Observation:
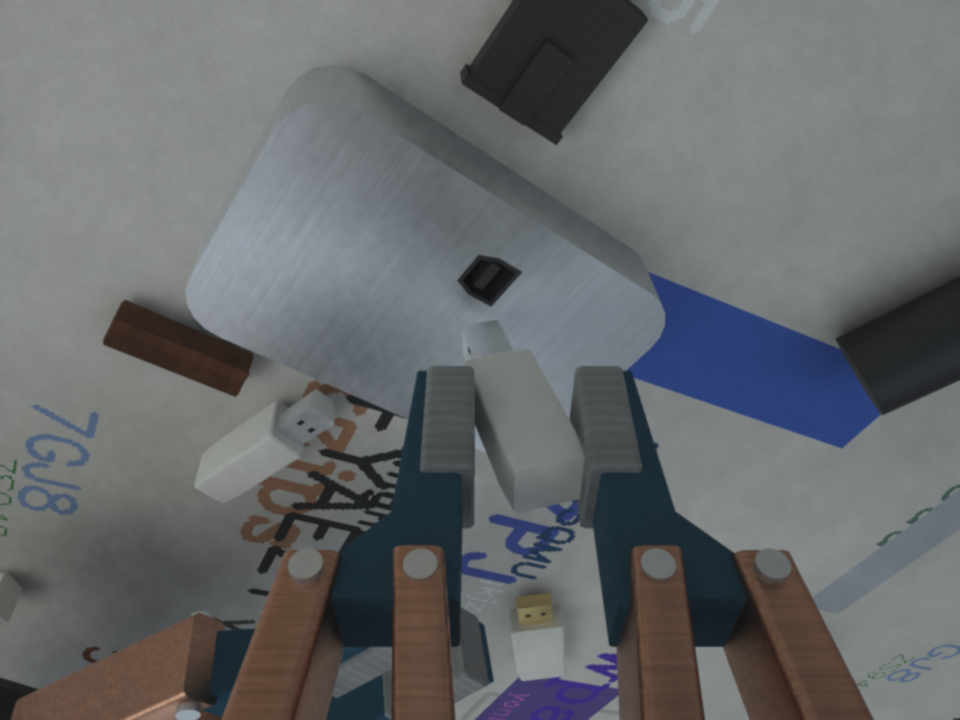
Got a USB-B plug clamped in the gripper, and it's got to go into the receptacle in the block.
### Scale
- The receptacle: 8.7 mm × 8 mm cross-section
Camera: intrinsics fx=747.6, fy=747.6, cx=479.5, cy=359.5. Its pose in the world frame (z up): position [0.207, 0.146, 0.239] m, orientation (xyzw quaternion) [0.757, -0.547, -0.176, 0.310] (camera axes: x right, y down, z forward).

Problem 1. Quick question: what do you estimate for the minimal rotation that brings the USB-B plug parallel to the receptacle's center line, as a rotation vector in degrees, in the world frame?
[-10, -7, 0]

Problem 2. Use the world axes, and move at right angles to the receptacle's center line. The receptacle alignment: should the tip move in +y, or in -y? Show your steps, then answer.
Move right ≈ 3.0 mm, along [0.43, -0.90, 0.00]
Move away from the camera ≈ -8.8 mm, along [-0.90, -0.43, 0.00]
y: 3.0 × -0.9 + -8.8 × -0.43 = 1.1 mm
Final answer: +y

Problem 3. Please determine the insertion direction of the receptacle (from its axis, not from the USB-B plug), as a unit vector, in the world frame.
[0.00, 0.00, -1.00]

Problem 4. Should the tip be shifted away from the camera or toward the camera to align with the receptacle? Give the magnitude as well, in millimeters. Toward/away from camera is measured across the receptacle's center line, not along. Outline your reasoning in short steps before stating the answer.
Tip at [479, 338], receptacle at [487, 278]
Gap along the axis ≈ 7.6 mm
Pushed straight in, it lands at [477, 314]
Its miss has a component of 34.5 px away from the camera
Scale that way ≈ 3.92 px/mm
Offset = 34.5 / 3.92 = 8.8 mm
Final answer: toward, 8.8 mm

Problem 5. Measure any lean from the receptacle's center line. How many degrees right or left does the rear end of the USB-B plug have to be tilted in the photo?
12° left.

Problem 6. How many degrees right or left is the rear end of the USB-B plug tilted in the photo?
12° right.

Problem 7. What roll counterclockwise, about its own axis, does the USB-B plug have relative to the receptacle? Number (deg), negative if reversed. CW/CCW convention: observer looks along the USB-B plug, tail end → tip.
36

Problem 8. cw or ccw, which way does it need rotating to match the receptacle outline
cw

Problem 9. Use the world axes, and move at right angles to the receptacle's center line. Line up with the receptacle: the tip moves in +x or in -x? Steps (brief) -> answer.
Move right ≈ 3.0 mm, along [0.43, -0.90, 0.00]
Move away from the camera ≈ -8.8 mm, along [-0.90, -0.43, 0.00]
x: 3.0 × 0.43 + -8.8 × -0.9 = 9.2 mm
Final answer: +x

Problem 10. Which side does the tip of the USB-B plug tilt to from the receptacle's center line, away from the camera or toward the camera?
away

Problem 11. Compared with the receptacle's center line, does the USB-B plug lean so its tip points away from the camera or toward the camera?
away

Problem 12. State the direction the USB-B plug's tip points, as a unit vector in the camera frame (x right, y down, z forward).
[-0.27, -0.59, 0.76]
